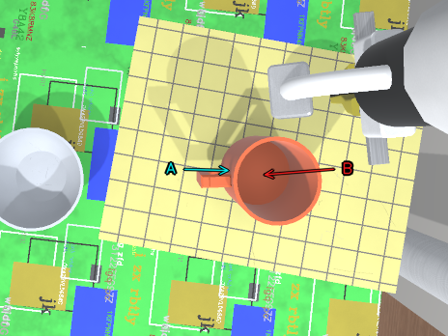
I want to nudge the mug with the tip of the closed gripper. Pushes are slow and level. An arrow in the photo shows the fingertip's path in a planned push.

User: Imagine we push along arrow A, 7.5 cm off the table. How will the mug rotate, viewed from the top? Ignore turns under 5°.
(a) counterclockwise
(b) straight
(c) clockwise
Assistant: b
